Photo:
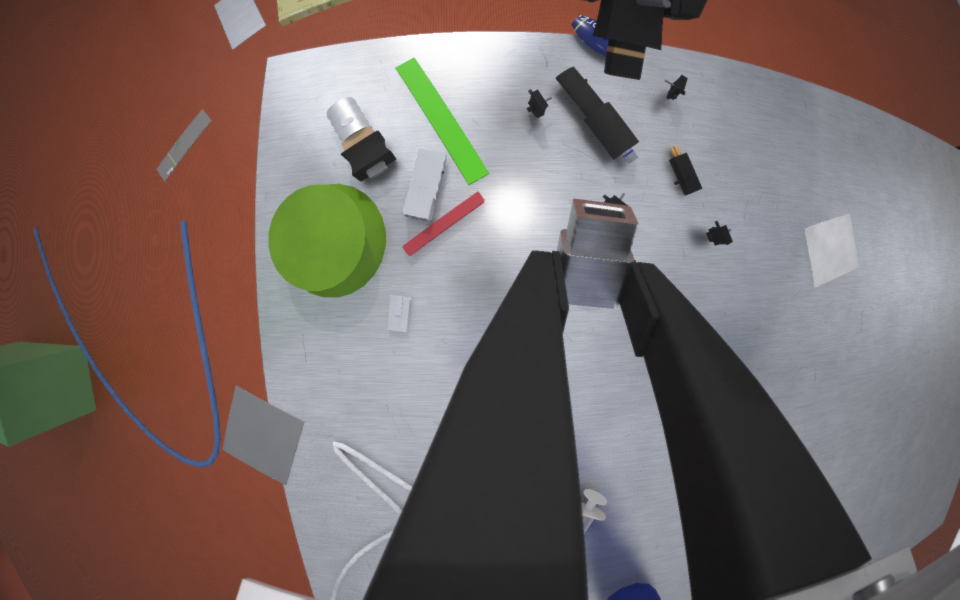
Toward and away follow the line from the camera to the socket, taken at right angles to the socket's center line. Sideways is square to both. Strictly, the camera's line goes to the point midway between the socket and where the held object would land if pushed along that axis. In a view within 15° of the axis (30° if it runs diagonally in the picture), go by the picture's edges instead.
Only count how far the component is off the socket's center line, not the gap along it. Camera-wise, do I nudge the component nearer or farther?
nearer

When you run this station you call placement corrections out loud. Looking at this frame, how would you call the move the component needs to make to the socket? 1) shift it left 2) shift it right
2
